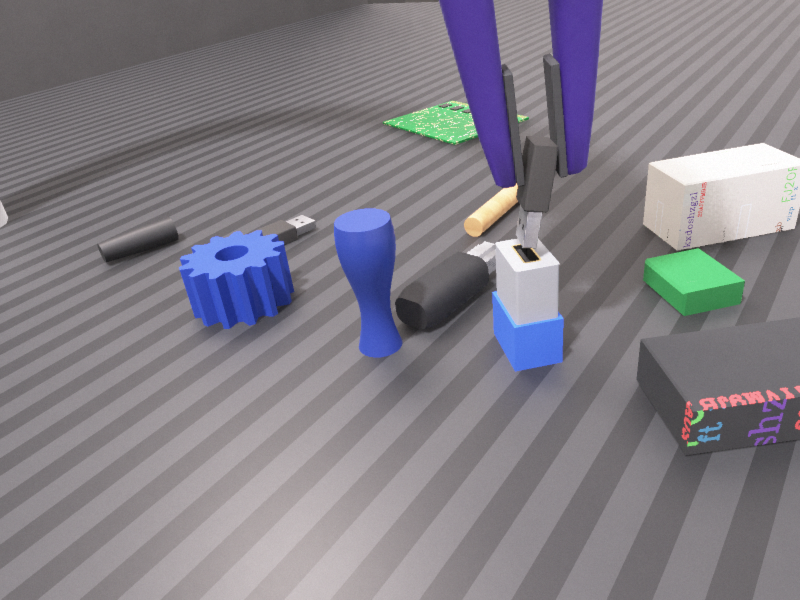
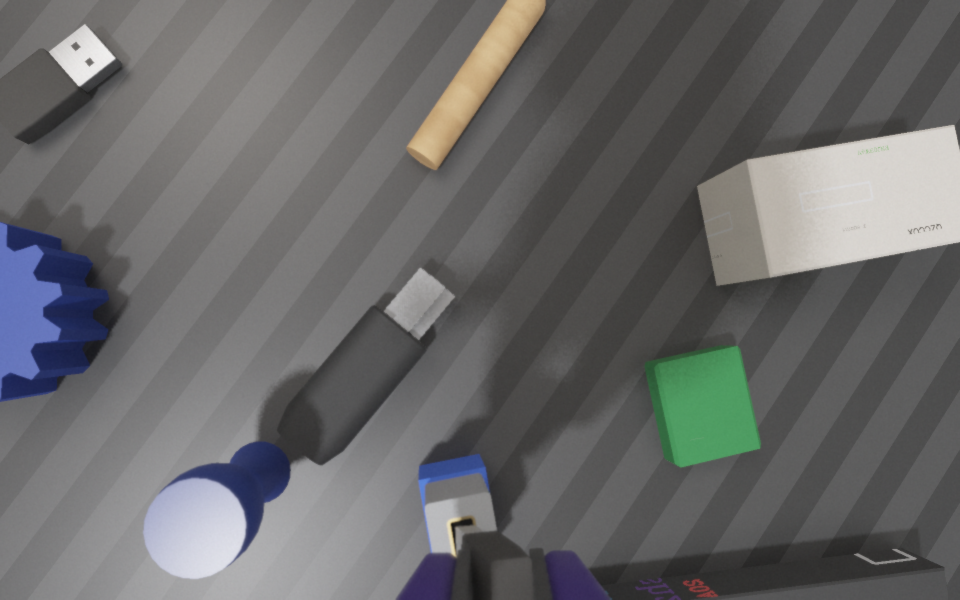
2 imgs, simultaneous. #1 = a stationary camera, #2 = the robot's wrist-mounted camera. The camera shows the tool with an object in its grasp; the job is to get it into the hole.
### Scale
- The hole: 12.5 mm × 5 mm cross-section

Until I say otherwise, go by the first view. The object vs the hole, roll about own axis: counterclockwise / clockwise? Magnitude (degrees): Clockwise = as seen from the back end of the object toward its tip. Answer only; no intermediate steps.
9° clockwise

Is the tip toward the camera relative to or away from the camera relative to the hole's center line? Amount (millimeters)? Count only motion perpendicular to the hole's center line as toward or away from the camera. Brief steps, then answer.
The first view: tip at [525, 241], hole at [526, 252]
The second view: tip at [466, 555], hole at [465, 548]
Let g be the gap along the axis, d the offset away from the first view's camera, and s the offset to the right in the first view
s ≈ -0.1 mm
In the first view it looks 3.7 mm out along the axis: 0.89 g + 0.46 d = 3.7
In the second view it looks 1.4 mm out along the axis: 0.31 g - 0.89 d + 0.34 s = 1.4
Solving: g = 4.2 mm, d = -0.1 mm
Final answer: 0.1 mm toward

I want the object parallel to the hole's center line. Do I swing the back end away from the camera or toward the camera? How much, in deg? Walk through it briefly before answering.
If it were straight, the object would be seen about 64° from end-on
It's seen about 70° from end-on
Its back end leans 70 - 64 = 6° away from the camera, so its tip points toward the camera
Final answer: 6° toward

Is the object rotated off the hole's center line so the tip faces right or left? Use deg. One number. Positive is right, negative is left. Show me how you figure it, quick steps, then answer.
Tip at [525, 241]
30 mm back along its center line: [540, 147]
If it were straight, that would be at [525, 150]
The difference has a component of 15.7 px right
At about 3.43 px/mm, that's 15.7 / 3.43 = 4.6 mm
Its back end leans asin(4.6 / 30) = 9° that way, so its tip points left
Final answer: -9

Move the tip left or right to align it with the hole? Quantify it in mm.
0.1 mm right

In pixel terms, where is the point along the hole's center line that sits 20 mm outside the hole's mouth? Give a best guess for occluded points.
[525, 195]

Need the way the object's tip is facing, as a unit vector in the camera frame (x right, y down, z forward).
[-0.06, 0.90, 0.44]

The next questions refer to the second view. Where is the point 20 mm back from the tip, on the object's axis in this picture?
[493, 581]

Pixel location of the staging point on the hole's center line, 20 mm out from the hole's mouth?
[473, 583]

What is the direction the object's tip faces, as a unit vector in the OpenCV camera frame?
[-0.25, 0.13, 0.96]

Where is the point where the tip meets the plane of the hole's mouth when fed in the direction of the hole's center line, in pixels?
[465, 549]

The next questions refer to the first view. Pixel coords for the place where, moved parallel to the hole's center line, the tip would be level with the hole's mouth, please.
[525, 253]
